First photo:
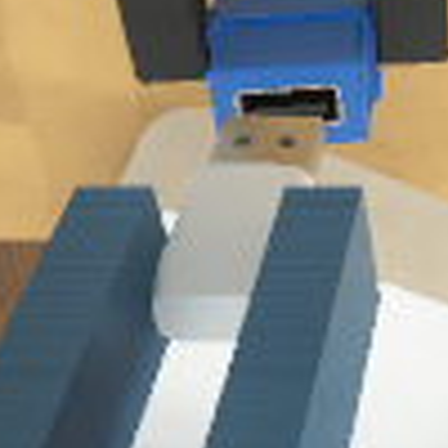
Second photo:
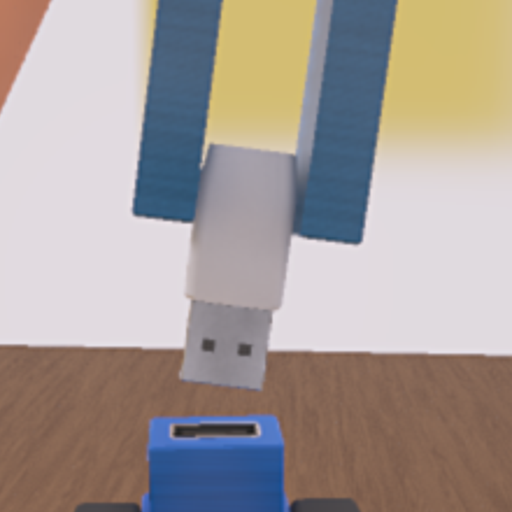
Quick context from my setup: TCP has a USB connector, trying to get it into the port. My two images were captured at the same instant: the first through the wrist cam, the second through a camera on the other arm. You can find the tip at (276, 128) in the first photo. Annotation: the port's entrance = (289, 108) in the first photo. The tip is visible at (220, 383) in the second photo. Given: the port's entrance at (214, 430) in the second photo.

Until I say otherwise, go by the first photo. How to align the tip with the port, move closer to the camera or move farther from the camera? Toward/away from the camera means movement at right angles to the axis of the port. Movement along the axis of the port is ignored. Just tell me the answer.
Farther
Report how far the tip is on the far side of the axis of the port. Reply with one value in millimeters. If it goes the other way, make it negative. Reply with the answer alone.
-1.1
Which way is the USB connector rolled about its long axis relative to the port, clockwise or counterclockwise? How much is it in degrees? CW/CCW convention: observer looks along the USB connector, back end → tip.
Clockwise, 1°
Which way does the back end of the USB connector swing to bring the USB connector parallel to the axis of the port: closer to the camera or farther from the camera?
Closer
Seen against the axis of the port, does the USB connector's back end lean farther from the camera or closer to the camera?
Farther
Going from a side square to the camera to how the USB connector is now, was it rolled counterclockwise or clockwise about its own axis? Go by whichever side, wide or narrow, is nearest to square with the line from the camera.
Counterclockwise
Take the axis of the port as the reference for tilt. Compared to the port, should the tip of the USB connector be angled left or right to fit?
Left.
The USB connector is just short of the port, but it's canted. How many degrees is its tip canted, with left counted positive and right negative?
-6°
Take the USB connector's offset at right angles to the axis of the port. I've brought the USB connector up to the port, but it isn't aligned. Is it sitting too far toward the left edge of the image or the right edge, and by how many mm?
The left edge, 1.2 mm
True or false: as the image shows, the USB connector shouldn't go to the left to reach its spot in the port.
True
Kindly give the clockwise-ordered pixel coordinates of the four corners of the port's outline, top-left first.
(237, 94), (335, 87), (340, 121), (243, 128)
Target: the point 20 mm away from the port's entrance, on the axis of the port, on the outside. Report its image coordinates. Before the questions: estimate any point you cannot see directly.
(278, 187)
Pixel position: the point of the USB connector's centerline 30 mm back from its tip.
(221, 292)
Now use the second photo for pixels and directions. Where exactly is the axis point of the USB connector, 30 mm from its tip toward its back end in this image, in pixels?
(248, 179)
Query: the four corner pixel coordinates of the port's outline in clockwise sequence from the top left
(172, 424), (255, 423), (258, 435), (172, 437)
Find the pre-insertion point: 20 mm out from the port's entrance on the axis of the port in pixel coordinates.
(213, 300)
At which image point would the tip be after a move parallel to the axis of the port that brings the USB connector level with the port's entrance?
(221, 433)
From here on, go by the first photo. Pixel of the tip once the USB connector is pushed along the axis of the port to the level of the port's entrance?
(281, 99)
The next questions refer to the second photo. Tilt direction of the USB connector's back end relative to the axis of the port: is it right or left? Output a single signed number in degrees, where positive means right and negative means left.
8
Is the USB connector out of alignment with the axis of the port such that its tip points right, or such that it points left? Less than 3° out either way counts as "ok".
Left
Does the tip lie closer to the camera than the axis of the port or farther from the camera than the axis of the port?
Closer
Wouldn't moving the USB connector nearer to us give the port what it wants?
No
